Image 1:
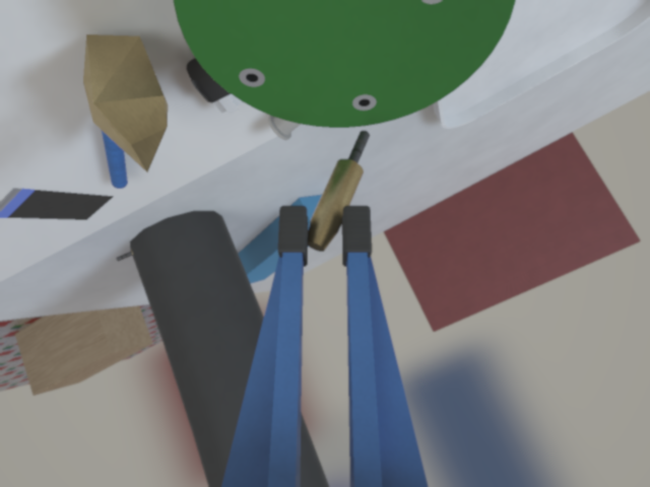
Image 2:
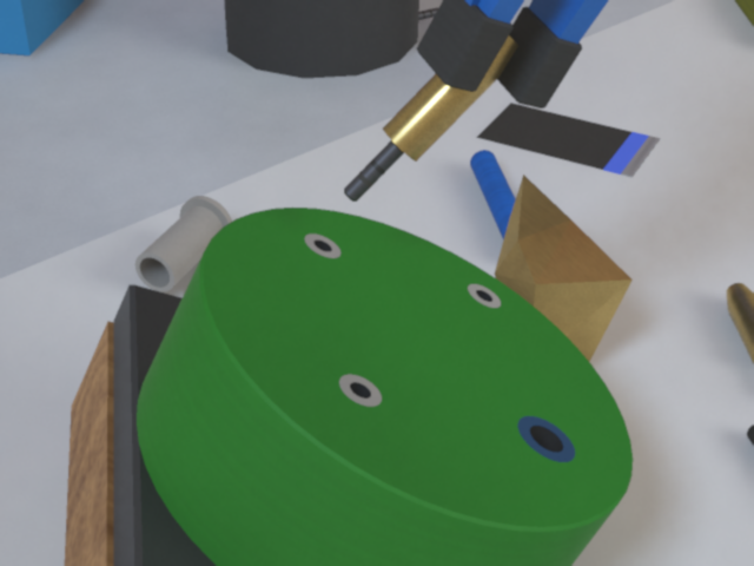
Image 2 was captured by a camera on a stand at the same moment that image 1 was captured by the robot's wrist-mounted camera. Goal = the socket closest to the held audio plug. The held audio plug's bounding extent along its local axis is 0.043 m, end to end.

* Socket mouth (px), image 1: (364, 102)
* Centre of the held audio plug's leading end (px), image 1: (365, 132)
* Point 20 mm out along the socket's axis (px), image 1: (366, 154)
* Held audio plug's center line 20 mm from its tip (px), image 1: (343, 183)
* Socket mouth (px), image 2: (322, 246)
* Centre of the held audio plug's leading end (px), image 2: (348, 196)
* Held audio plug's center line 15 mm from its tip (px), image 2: (403, 141)
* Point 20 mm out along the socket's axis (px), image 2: (366, 162)
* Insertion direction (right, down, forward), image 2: [-0.43, 0.78, 0.46]
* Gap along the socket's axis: 11.9 mm
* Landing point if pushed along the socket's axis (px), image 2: (323, 246)
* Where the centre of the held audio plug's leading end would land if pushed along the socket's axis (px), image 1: (364, 102)

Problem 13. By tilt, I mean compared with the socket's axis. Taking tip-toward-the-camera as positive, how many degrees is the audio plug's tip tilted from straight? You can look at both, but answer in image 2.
14.5 degrees

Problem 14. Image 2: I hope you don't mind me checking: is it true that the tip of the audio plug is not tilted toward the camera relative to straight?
No

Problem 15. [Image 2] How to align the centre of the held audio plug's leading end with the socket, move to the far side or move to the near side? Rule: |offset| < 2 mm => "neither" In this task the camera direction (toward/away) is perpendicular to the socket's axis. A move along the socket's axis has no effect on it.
neither

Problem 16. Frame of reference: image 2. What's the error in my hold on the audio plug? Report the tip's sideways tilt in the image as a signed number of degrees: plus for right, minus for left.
-16.6°

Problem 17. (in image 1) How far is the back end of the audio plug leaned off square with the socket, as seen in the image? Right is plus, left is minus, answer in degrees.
-21.7°

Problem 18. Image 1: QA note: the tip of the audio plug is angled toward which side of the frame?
Right
